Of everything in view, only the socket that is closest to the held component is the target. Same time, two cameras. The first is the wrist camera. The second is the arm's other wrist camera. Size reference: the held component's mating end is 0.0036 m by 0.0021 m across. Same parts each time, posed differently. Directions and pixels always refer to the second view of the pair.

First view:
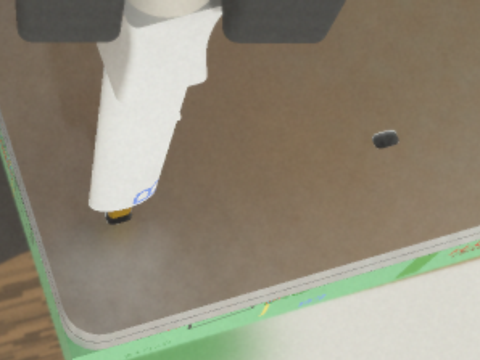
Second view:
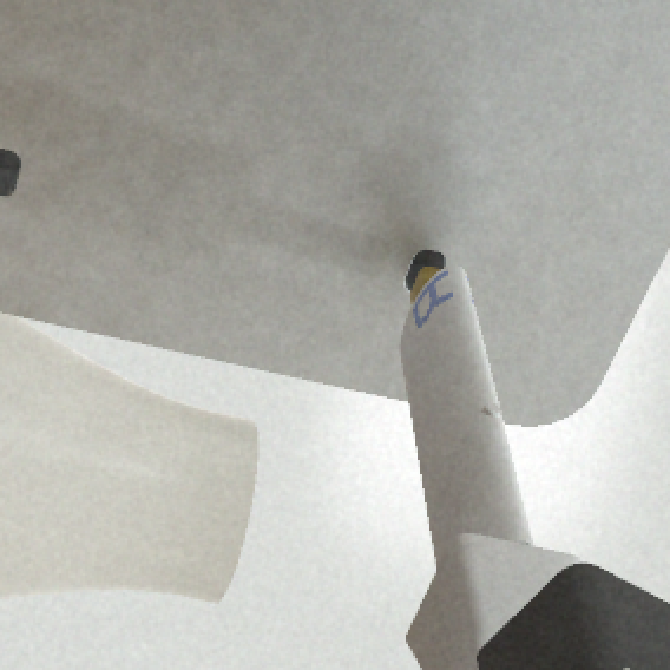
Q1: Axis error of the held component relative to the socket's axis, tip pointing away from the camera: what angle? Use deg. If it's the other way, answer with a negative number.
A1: 0.0
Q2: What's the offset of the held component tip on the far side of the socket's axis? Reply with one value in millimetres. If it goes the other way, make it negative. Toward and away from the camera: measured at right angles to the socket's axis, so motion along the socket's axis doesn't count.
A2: +0.1
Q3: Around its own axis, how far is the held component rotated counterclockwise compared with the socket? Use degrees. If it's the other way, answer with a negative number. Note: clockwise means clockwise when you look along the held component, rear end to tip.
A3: 0.0
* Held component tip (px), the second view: [426, 284]
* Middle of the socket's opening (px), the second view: [424, 272]
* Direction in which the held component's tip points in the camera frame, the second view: [0.00, -0.55, 0.84]

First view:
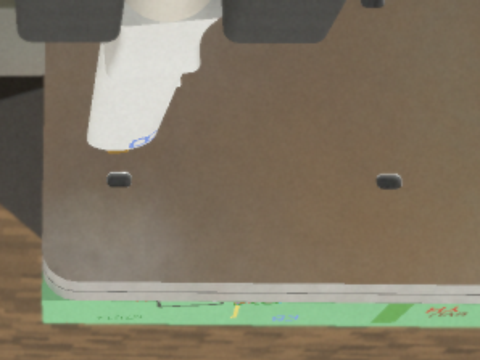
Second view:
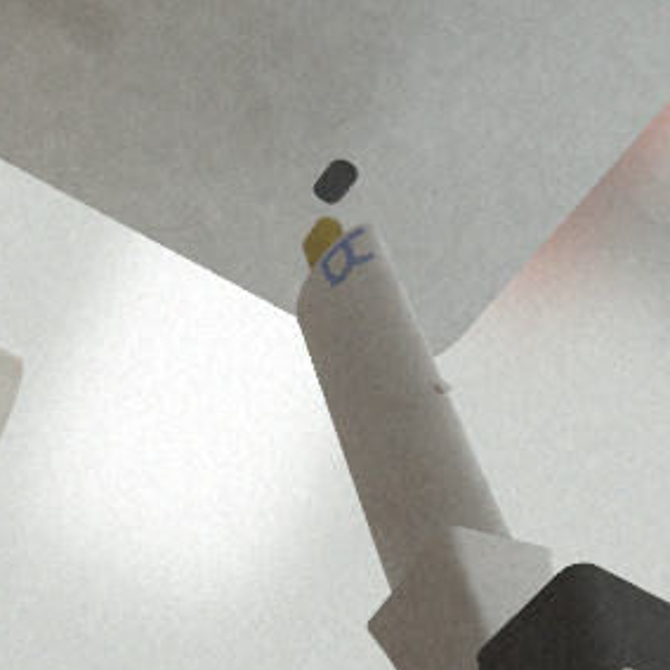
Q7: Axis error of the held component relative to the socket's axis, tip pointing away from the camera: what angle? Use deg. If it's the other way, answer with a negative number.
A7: -8.1
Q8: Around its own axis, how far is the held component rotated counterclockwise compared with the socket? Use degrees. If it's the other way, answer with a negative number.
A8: +5.4
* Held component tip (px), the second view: [320, 235]
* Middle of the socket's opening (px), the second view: [335, 182]
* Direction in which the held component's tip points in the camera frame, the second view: [-0.18, -0.63, 0.76]

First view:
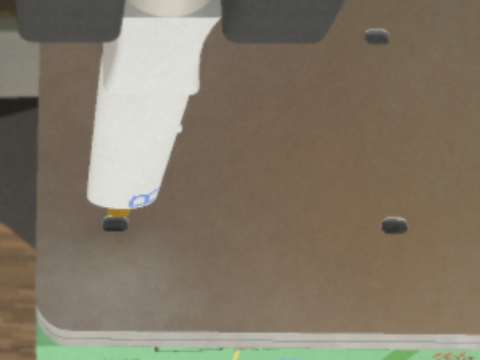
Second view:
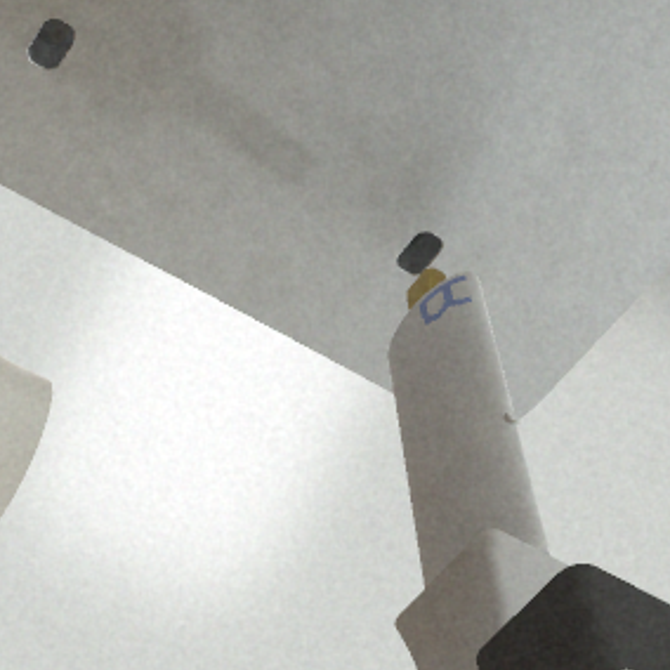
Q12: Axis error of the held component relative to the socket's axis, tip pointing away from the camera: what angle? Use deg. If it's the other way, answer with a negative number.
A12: 0.0
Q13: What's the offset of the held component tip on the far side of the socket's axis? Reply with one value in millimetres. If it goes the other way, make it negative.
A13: 0.0
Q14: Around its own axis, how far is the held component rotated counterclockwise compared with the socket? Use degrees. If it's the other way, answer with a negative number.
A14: 0.0
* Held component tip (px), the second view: [426, 285]
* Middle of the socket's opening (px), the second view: [419, 253]
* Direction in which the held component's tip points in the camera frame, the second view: [0.00, -0.55, 0.84]

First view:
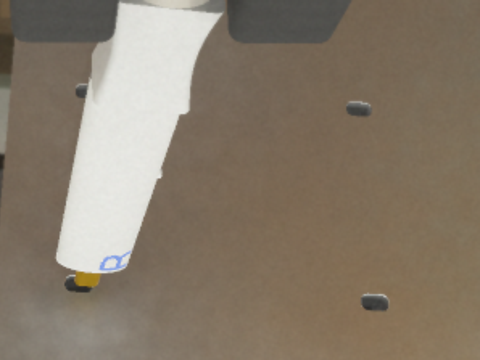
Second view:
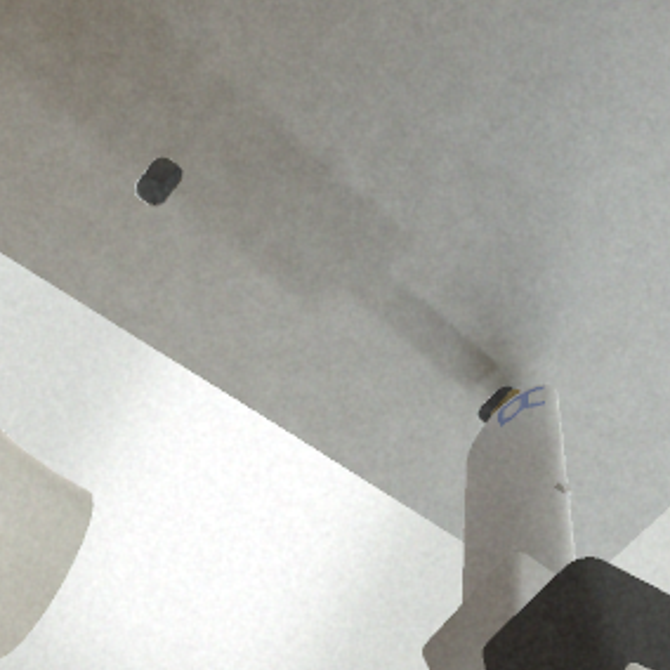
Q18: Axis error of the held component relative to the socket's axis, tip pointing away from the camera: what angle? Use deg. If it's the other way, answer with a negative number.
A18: +10.4
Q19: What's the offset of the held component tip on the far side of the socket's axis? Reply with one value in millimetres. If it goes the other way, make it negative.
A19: -0.6
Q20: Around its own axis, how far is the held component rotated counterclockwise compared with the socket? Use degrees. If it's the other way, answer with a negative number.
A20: +1.4
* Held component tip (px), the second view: [510, 407]
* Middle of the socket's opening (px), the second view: [500, 407]
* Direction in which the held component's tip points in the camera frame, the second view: [0.16, -0.33, 0.93]
